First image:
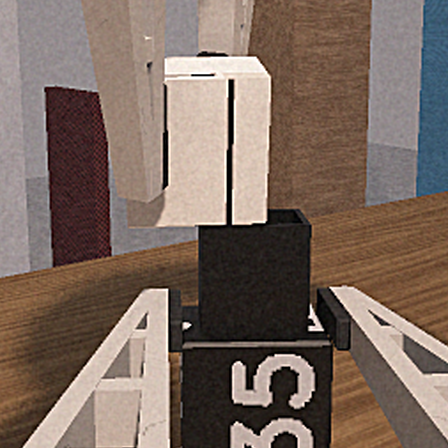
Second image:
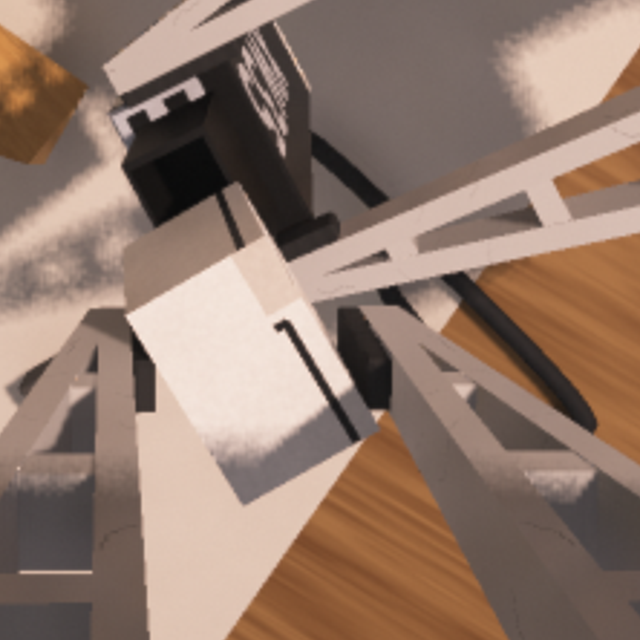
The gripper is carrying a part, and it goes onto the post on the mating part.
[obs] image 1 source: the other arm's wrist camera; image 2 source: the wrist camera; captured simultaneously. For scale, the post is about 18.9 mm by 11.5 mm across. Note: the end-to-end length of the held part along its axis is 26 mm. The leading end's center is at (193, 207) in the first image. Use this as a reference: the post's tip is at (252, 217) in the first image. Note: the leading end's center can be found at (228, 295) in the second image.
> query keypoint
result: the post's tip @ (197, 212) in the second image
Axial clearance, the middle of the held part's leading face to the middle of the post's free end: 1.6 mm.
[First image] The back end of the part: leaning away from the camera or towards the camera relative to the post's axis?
towards
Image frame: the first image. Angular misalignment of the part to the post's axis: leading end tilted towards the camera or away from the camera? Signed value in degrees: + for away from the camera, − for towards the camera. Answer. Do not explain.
+10.0
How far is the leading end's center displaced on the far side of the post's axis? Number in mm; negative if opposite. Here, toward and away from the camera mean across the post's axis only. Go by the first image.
+0.4
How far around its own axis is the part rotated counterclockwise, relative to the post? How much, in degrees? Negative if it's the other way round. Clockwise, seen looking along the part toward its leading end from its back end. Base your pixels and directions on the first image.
+2.3
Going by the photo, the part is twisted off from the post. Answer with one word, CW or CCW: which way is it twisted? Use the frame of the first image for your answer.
CCW
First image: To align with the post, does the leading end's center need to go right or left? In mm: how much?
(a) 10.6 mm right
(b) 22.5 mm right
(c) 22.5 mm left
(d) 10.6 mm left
a
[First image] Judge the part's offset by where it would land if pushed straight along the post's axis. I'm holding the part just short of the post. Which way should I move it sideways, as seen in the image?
Right.
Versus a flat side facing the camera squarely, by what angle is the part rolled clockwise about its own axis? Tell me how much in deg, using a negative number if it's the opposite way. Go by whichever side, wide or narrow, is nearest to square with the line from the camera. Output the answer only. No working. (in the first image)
-4.5
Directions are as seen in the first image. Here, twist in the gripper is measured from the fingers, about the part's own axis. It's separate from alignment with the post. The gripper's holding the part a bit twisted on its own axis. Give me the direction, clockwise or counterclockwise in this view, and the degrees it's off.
Counterclockwise, 30.4°
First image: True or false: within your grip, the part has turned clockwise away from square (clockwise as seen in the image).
False
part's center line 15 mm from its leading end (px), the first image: (193, 127)
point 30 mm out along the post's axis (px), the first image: (253, 47)
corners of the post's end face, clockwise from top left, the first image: (198, 210), (299, 208), (311, 225), (201, 226)
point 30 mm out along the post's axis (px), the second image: (173, 309)
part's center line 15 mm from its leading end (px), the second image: (242, 337)
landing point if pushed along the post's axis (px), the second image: (229, 290)
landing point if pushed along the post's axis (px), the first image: (193, 216)
